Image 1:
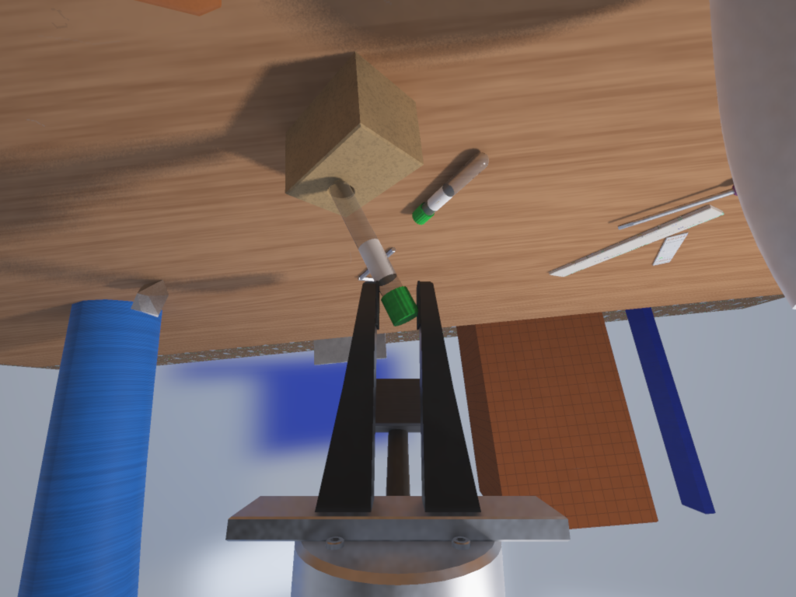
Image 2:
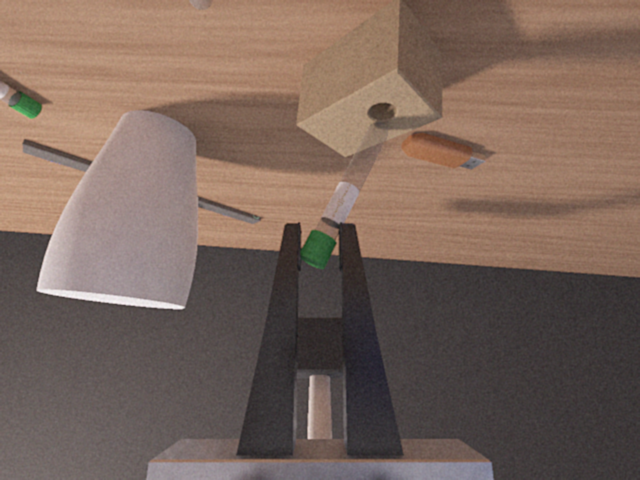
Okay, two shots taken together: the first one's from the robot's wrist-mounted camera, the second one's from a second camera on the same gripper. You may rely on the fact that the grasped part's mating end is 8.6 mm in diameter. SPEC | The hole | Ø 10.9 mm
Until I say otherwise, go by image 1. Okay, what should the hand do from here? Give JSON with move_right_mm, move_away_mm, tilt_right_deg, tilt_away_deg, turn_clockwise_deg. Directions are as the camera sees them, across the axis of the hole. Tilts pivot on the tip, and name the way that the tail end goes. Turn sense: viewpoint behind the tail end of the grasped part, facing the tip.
{"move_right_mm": 1.9, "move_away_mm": 6.8, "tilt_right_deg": -21, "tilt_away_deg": 4, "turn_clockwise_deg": 0}

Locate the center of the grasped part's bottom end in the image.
(336,183)

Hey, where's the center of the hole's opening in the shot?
(341,192)

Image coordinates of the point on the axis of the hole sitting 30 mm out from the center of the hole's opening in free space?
(344,255)

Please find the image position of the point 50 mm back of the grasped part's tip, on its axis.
(389,286)

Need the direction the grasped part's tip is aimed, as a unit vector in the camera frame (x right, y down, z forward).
[-0.45, -0.86, 0.27]

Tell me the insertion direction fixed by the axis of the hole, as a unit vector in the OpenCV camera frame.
[-0.09, -0.95, 0.29]

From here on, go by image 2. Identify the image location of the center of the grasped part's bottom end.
(381,125)

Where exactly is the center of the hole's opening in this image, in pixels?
(382,112)

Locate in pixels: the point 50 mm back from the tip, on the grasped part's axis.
(328,229)

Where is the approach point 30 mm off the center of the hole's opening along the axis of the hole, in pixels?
(379,182)

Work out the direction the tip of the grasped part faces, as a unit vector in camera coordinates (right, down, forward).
[0.45, -0.86, 0.25]

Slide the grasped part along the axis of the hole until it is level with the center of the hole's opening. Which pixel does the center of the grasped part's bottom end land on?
(381,124)

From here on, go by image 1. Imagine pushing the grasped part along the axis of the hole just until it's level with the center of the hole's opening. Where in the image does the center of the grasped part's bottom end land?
(336,182)

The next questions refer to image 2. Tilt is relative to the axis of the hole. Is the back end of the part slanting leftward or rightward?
It slants leftward.

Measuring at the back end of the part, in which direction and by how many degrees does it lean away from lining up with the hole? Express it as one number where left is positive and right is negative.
+21°
